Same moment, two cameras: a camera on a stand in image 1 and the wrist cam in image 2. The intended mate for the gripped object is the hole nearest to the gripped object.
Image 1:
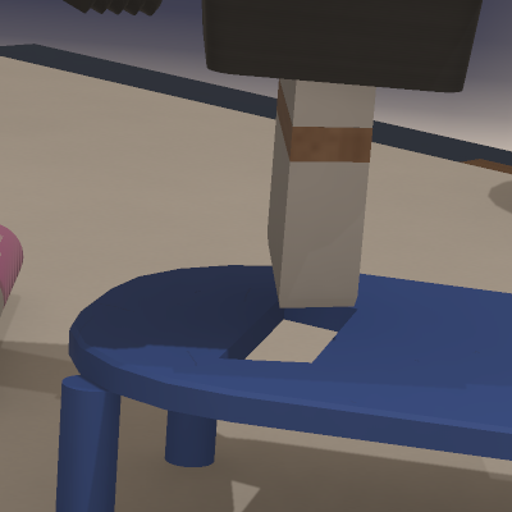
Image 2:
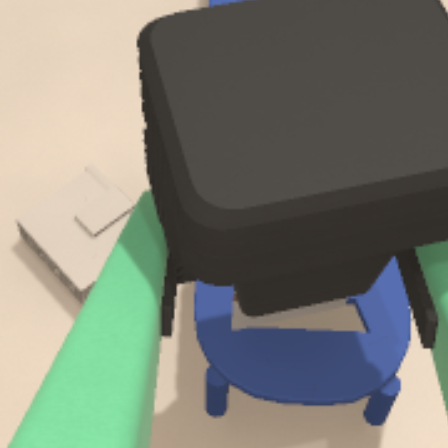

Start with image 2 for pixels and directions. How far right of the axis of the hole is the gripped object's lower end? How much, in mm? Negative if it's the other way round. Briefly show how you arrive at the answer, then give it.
Tip at (283, 304), hole at (309, 312)
Gap along the axis ≈ 3.5 mm
Pushed straight in, it lands at (281, 312)
Its miss has a component of 26.9 px left
Scale that way ≈ 4.77 px/mm
Offset = 26.9 / 4.77 = 5.6 mm
Answer: -5.6

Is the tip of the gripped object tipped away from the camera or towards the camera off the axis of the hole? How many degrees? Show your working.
If it were straight, the gripped object would be seen about 28° from end-on
It's seen about 28° from end-on
Its rear end leans 28 - 28 = 0°
Answer: 0°

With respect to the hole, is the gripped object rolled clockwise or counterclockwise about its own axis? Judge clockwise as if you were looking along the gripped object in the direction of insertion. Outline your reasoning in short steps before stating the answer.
Across its tip, its midline runs from (231, 315) to (334, 293)
Matched to the hole, that would run from (229, 302) to (337, 307)
So it's rolled about 16° counterclockwise
Answer: counterclockwise
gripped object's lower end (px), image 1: (310, 277)
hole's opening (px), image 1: (295, 329)
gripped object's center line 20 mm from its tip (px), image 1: (327, 64)
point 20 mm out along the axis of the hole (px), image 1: (311, 112)
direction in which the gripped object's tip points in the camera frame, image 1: [-0.11, 0.95, 0.28]
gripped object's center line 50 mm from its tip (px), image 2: (307, 162)
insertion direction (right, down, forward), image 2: [0.04, 0.61, 0.80]
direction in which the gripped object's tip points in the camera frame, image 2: [0.03, 0.61, 0.79]
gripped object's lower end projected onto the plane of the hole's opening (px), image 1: (307, 314)

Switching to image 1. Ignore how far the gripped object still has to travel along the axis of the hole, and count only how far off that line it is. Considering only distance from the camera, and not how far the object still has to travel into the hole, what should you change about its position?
Move it closer to the camera

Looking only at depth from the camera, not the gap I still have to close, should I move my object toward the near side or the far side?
Toward the near side.
